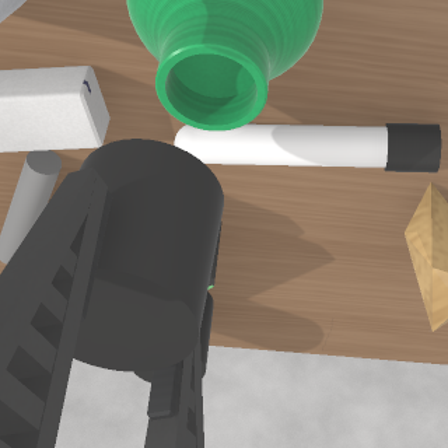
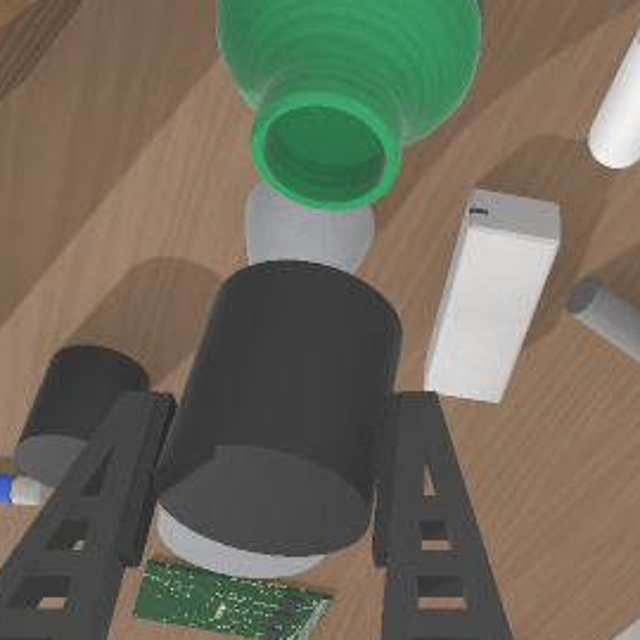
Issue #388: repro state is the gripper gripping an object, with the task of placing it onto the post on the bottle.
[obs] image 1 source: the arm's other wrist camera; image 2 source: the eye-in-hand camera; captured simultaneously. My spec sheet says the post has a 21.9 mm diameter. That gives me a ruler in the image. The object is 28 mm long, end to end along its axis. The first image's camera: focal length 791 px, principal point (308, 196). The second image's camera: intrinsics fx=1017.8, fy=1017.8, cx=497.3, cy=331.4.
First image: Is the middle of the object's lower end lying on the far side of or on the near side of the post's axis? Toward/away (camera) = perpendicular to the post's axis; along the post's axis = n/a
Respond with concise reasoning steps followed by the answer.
The first image: leading end at (151, 193), post at (211, 91)
The second image: leading end at (309, 323), post at (324, 156)
Let g be the gap along the axis, d the offset away from the first image's camera, and s the offset to the right in the first image
s ≈ -7.4 mm
In the first image it looks 19.4 mm out along the axis: 0.65 g + 0.76 d + 0.03 s = 19.4
In the second image it looks 2.6 mm across the axis (right is positive): 0.97 d + 0.25 s = 2.6
Solving: g = 24.8 mm, d = 4.6 mm
Final answer: far side
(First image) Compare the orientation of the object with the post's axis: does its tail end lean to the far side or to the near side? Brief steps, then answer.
Leading end at (151, 193)
20 mm back along its center line: (126, 281)
If it were straight, that would be at (132, 285)
The difference has a component of 2.5 px to the near side
At about 3.69 px/mm, that's 2.5 / 3.69 = 0.7 mm
Its tail end leans asin(0.7 / 20) = 2° that way, so its leading end points to the far side
Final answer: near side
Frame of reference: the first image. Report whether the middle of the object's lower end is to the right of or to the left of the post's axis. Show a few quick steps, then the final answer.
Leading end at (151, 193), post at (211, 91)
Gap along the axis ≈ 24.9 mm
Pushed straight on, it lands at (170, 101)
Its miss has a component of 38.2 px left
Scale that way ≈ 5.17 px/mm
Offset = 38.2 / 5.17 = 7.4 mm
Final answer: left
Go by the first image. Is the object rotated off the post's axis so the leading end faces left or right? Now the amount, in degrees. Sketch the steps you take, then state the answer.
Leading end at (151, 193)
20 mm back along its center line: (126, 281)
If it were straight, that would be at (132, 285)
The difference has a component of 6.9 px left
At about 6.44 px/mm, that's 6.9 / 6.44 = 1.1 mm
Its tail end leans asin(1.1 / 20) = 3° that way, so its leading end points right
Final answer: 3 degrees right
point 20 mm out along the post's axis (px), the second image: (304, 252)
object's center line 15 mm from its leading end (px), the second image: (286, 414)
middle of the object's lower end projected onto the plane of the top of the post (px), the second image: (333, 201)
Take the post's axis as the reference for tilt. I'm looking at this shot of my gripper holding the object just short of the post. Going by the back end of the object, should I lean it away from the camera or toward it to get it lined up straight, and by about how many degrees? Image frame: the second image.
Toward the camera, 2°
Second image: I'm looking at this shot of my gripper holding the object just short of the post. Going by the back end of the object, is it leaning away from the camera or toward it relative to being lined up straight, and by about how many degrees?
Away from the camera, 2°
